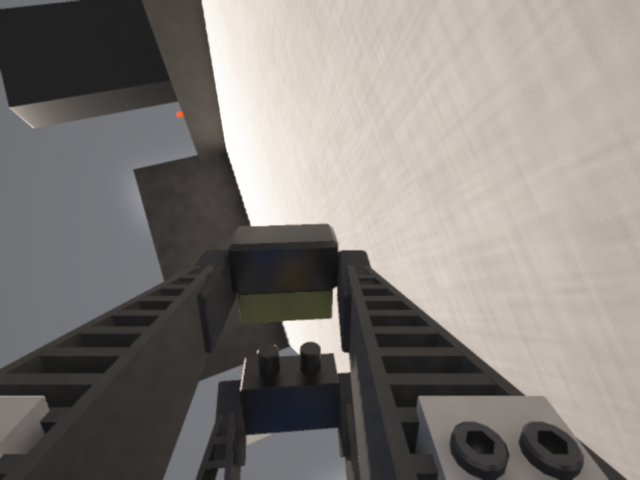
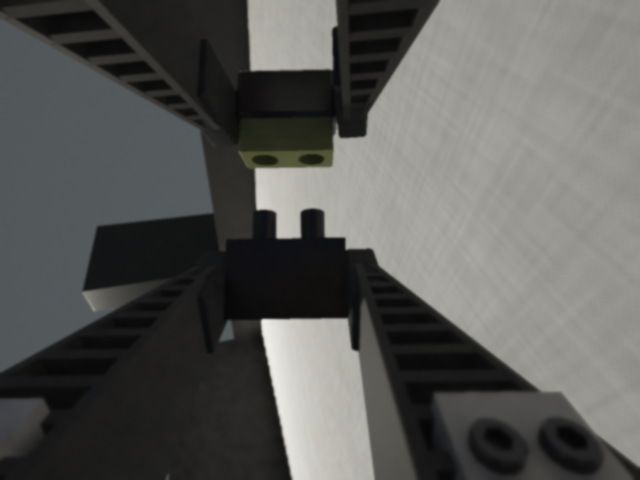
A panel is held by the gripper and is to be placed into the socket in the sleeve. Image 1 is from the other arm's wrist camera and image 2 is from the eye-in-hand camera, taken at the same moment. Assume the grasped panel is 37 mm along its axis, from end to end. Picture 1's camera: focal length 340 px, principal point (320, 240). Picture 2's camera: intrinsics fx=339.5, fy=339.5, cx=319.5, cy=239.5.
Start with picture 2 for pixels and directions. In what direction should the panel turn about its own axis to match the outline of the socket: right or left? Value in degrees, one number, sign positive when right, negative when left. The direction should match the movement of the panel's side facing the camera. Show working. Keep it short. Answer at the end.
Across its leading end, its midline runs from (252, 212) to (324, 210)
Matched to the socket, that would run from (252, 212) to (324, 210)
So it's rolled about 0°
So: 0

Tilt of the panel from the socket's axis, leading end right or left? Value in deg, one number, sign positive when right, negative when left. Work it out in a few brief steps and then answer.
Leading end at (288, 211)
30 mm back along its center line: (288, 298)
If it were straight, that would be at (288, 298)
The difference has a component of 0.1 px right
At about 2.99 px/mm, that's 0.1 / 2.99 = 0.0 mm
Its back end leans asin(0.0 / 30) = 0° that way
So: 0
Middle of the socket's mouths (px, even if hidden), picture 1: (287, 308)
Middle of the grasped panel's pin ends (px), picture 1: (289, 349)
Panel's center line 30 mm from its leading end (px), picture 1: (291, 403)
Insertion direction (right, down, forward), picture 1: [0.00, -0.91, -0.40]
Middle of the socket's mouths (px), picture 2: (288, 160)
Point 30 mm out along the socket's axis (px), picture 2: (288, 241)
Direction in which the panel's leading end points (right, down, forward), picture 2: [-0.02, -0.98, 0.18]
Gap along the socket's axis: 19.2 mm
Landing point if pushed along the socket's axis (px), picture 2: (288, 159)
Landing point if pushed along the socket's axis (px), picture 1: (287, 308)
